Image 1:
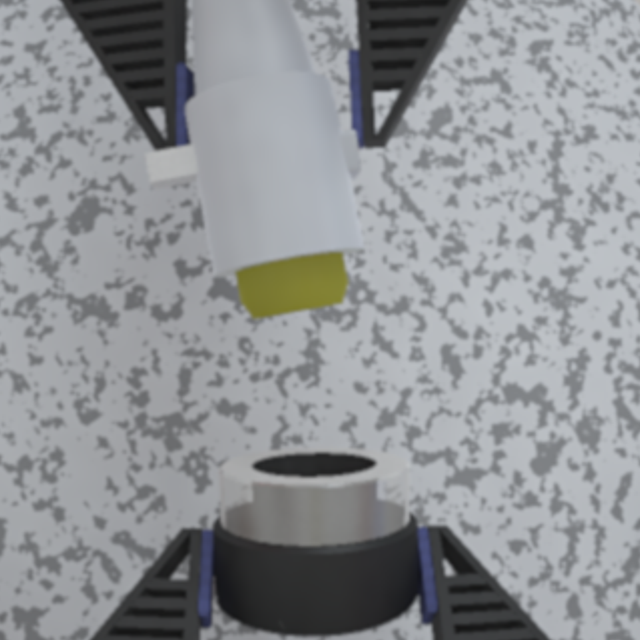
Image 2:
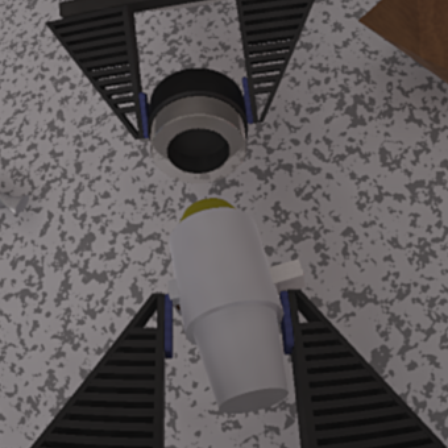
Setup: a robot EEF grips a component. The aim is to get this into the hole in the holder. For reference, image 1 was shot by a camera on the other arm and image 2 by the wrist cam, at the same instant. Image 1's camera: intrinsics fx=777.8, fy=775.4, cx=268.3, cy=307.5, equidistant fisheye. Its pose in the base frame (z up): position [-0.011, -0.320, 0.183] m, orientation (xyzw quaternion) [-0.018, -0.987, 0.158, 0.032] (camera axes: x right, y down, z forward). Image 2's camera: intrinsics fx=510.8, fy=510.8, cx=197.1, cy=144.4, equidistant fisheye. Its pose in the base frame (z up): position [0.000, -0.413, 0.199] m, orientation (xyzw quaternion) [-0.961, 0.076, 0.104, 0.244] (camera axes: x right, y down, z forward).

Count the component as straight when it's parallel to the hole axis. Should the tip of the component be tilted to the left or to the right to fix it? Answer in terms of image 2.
The tip should be tilted to the right.
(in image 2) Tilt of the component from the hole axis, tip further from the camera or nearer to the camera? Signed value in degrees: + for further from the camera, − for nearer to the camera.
0
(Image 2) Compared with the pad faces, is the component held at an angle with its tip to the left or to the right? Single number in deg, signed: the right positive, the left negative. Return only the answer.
-9
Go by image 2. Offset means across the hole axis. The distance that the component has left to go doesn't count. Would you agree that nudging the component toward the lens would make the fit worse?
No
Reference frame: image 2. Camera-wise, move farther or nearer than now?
Nearer
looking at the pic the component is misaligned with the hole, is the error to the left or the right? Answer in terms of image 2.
to the right
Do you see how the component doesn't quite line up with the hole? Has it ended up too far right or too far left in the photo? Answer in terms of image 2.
It's ended up too far right.
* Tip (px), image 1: (298, 311)
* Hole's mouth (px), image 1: (314, 464)
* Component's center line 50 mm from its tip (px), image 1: (245, 28)
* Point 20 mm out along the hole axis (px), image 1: (311, 343)
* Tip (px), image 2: (207, 214)
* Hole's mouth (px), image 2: (198, 151)
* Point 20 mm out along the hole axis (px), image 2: (199, 198)
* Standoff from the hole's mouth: 25.3 mm
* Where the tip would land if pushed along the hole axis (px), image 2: (205, 154)
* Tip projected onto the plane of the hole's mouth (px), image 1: (301, 462)
